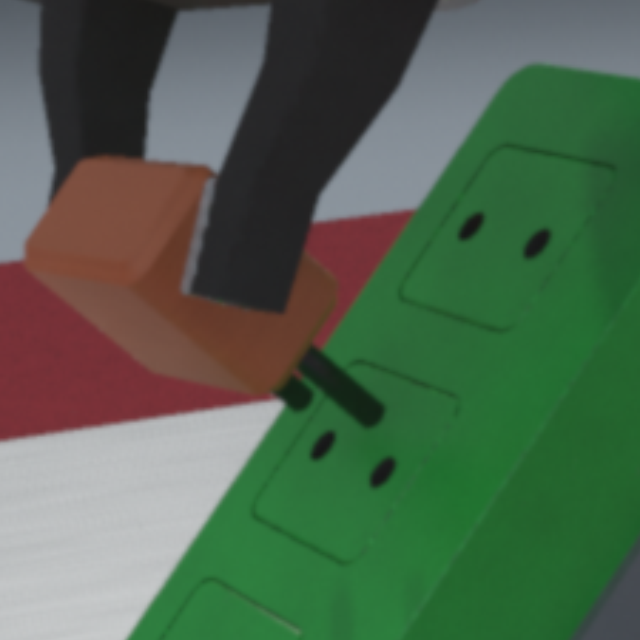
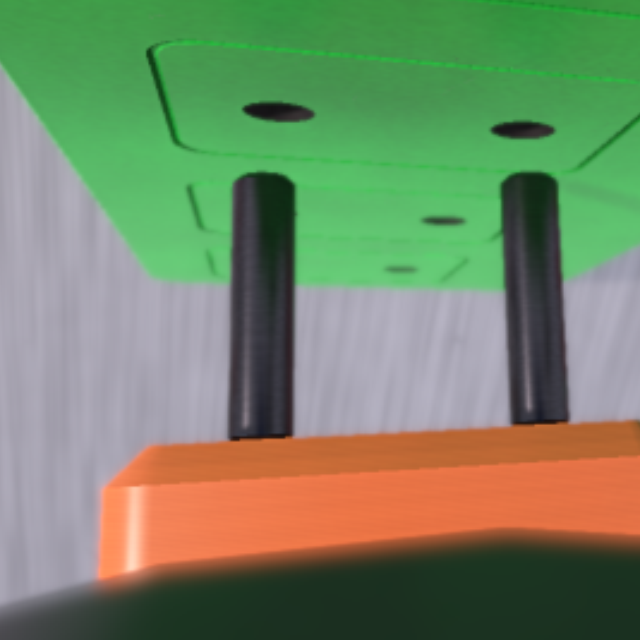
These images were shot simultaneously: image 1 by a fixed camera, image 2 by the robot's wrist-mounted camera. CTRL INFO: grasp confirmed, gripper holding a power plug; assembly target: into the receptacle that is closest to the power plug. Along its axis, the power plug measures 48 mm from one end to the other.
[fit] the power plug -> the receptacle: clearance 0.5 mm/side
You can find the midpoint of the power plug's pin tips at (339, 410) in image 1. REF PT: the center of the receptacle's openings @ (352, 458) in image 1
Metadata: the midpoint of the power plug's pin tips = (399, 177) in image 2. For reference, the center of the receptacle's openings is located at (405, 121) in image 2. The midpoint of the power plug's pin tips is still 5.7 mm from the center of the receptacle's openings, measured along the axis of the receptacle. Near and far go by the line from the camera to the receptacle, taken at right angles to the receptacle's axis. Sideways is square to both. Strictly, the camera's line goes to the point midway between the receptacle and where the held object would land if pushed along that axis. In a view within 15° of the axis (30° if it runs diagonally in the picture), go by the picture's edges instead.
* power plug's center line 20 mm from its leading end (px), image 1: (245, 329)
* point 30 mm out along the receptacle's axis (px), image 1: (200, 345)
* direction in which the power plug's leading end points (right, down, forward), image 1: [0.69, 0.55, 0.47]
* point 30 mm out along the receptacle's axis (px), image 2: (395, 516)
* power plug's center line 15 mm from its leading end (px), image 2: (403, 384)
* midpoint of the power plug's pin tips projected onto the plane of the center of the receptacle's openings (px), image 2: (401, 103)
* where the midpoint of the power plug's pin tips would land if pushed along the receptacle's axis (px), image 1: (367, 430)

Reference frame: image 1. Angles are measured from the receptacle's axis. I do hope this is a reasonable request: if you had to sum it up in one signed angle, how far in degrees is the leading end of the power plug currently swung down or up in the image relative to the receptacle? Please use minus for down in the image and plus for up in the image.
-3°

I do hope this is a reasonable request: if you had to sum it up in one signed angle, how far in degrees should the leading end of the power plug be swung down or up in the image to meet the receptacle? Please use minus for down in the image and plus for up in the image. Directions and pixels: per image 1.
+3°

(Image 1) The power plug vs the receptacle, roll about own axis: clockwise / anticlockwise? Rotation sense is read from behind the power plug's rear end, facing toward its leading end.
anticlockwise

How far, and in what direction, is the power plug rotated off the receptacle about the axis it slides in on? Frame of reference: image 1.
6 degrees counterclockwise

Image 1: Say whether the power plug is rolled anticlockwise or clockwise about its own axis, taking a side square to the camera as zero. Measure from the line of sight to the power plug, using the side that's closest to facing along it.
anticlockwise

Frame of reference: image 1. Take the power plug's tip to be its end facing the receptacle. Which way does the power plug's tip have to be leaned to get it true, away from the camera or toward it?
Toward

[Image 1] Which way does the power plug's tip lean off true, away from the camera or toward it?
Away

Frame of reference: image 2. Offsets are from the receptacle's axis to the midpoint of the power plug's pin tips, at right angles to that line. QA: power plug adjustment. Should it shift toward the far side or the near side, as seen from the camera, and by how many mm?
Far side, 4.7 mm

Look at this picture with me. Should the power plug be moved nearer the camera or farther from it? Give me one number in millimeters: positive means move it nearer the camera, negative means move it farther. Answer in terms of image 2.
-4.7 mm

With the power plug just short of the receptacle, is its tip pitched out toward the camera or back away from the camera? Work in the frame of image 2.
Back away from the camera

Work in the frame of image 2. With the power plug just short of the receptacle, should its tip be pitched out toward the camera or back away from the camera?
Out toward the camera
